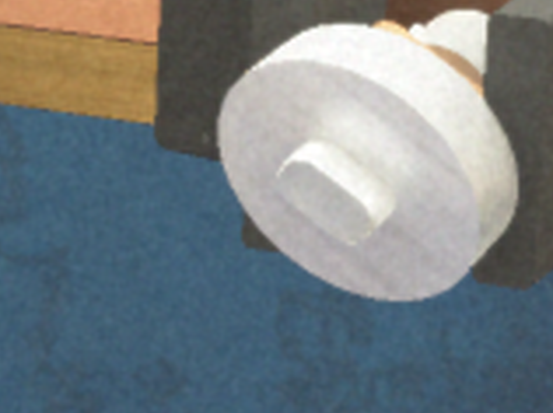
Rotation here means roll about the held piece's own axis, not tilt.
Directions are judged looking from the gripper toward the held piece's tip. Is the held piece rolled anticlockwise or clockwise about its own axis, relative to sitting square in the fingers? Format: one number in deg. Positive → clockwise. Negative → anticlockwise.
-32
